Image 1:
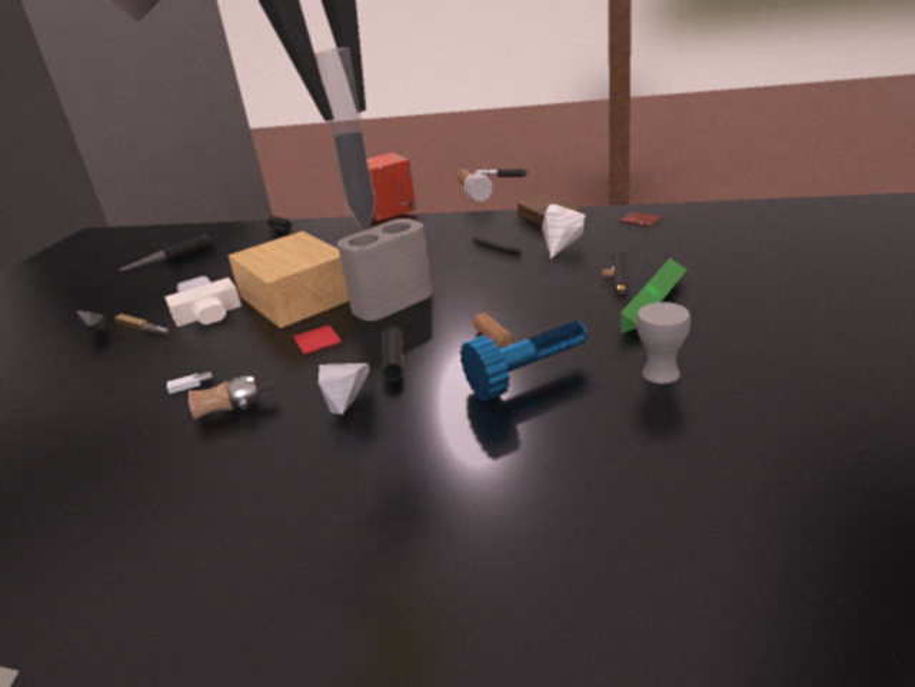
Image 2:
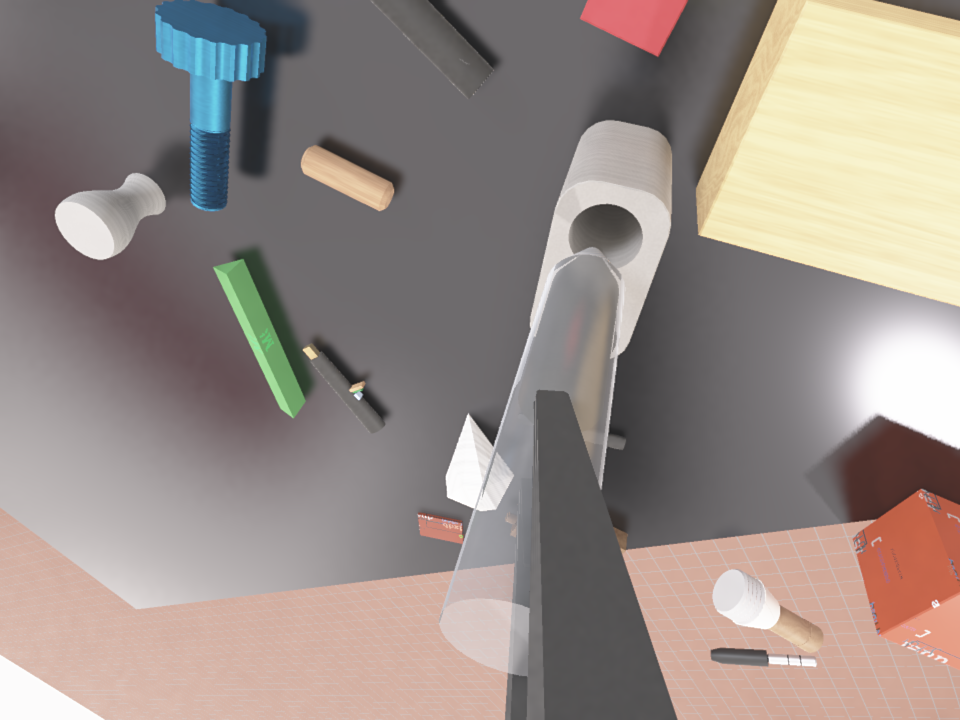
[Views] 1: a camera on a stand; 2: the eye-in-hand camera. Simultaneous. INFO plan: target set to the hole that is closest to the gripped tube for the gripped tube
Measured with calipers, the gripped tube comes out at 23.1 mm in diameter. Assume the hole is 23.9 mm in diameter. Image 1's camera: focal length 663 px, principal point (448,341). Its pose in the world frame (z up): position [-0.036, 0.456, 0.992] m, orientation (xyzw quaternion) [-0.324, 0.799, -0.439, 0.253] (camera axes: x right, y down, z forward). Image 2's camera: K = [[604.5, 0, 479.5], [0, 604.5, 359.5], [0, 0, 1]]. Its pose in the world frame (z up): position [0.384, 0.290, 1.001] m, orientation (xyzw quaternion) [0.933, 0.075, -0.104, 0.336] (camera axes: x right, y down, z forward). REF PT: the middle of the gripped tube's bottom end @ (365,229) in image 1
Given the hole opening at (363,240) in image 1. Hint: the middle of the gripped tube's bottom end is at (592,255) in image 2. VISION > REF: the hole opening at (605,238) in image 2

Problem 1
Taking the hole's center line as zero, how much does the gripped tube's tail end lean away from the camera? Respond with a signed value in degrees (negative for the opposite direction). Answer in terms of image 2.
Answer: 0.0

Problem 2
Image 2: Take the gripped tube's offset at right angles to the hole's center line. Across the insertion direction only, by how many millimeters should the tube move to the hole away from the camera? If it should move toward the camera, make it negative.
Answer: -2.2 mm

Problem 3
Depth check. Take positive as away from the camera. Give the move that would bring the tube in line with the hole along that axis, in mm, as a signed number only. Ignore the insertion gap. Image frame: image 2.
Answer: -2.2
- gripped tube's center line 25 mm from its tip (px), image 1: (359,197)
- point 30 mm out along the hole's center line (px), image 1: (356,202)
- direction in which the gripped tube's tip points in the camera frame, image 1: [0.12, 0.87, 0.49]
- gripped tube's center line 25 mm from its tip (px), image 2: (583,297)
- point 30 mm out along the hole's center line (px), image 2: (595,285)
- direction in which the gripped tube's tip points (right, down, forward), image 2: [0.25, -0.61, 0.75]
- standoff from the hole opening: 8.7 mm
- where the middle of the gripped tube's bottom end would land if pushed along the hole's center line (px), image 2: (595,242)
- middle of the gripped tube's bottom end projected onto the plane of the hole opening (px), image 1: (367,240)
